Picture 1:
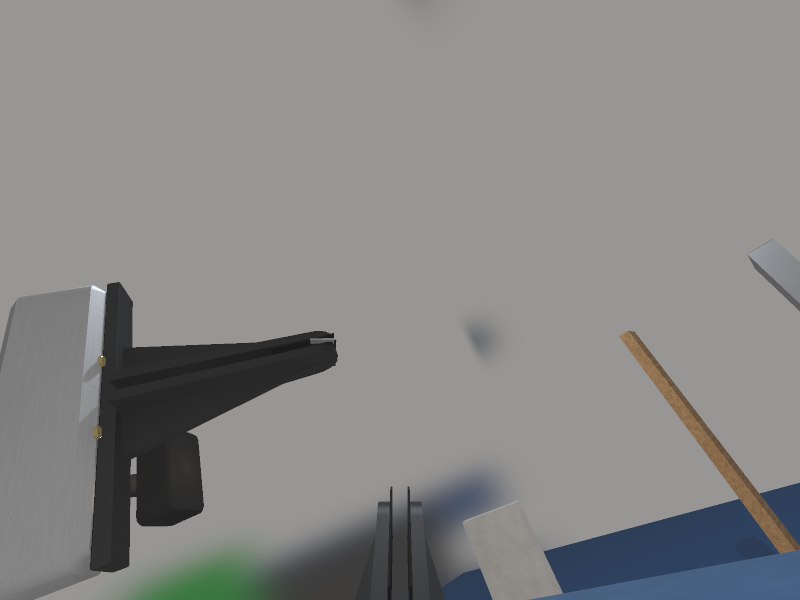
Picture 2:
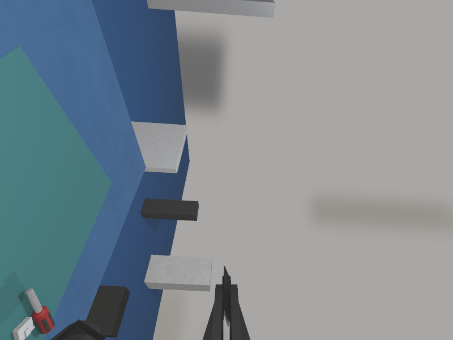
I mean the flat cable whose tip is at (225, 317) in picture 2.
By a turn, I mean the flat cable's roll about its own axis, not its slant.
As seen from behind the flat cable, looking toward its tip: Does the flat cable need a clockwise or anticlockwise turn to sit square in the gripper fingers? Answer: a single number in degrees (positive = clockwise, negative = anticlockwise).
17
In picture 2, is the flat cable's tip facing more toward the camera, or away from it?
away
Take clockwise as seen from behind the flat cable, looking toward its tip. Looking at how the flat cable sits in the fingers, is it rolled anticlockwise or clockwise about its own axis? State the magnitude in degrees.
17° anticlockwise
